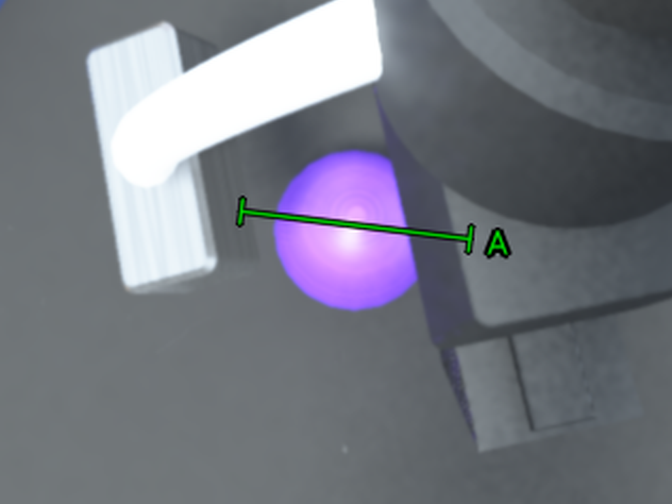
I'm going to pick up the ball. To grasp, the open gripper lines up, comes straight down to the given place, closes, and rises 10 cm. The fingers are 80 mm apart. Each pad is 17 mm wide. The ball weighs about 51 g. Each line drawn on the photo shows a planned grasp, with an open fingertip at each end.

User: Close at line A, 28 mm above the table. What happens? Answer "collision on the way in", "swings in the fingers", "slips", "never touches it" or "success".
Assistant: success
